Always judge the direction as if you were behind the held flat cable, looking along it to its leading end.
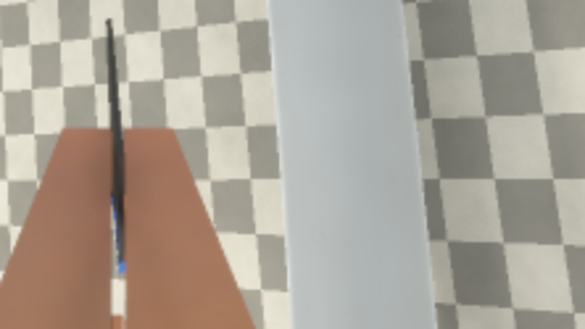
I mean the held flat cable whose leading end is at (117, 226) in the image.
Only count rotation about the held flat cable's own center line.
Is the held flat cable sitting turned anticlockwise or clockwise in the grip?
Anticlockwise
